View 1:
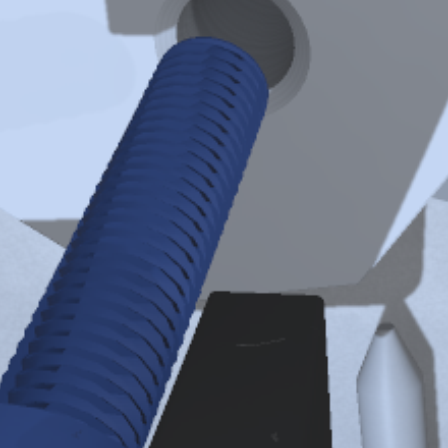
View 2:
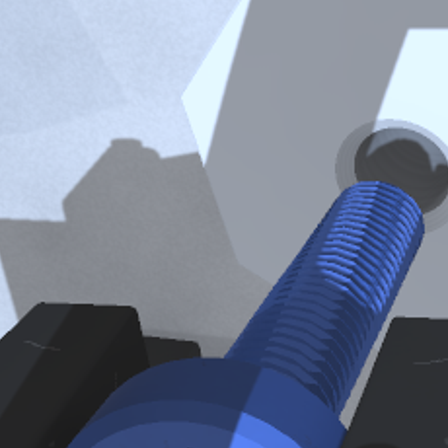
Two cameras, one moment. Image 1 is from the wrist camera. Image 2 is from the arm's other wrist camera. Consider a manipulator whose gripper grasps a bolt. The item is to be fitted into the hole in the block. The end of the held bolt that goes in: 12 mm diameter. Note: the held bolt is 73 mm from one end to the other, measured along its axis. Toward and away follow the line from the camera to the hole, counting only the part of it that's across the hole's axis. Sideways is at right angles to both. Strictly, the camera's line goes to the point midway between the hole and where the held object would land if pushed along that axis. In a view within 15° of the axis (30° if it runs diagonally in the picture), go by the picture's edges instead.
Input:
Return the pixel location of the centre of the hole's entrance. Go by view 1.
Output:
(232, 47)
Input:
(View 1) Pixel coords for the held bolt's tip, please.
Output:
(213, 85)
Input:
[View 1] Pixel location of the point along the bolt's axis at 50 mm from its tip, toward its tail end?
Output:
(82, 392)
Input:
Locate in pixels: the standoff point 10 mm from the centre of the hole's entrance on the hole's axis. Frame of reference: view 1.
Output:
(217, 80)
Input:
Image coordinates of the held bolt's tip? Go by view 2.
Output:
(378, 223)
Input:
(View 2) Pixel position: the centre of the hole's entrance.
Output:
(399, 178)
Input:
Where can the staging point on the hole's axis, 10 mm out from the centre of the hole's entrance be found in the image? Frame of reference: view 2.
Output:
(382, 212)
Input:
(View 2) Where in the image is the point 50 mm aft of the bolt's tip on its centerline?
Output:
(274, 401)
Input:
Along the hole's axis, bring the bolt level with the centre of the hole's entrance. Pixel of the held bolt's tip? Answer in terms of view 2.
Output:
(399, 181)
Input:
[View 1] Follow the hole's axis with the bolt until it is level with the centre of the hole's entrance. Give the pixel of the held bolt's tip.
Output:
(232, 44)
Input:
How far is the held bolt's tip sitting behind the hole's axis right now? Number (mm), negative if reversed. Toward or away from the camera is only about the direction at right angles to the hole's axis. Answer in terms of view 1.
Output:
0
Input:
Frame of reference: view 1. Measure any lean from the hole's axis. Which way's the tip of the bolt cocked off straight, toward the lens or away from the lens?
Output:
Toward
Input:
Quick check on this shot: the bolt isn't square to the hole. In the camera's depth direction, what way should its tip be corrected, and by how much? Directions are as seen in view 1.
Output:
Away from the camera, 8°
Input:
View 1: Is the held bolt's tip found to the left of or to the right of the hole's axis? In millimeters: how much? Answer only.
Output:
0 mm
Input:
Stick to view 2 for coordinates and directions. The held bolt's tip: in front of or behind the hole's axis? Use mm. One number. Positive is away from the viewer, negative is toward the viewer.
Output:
0
